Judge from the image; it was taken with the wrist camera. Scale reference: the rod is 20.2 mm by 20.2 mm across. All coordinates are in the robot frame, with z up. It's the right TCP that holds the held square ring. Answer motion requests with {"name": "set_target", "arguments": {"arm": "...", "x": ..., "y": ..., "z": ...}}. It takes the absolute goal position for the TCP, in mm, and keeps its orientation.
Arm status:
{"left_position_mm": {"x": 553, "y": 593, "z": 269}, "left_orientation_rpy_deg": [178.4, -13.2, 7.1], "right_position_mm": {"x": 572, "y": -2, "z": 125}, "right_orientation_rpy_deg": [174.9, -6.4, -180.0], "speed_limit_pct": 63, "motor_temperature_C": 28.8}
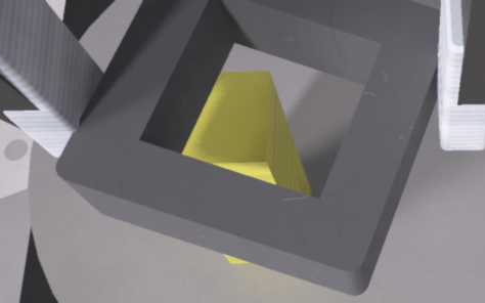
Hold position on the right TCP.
{"name": "set_target", "arguments": {"arm": "right", "x": 572, "y": -2, "z": 125}}
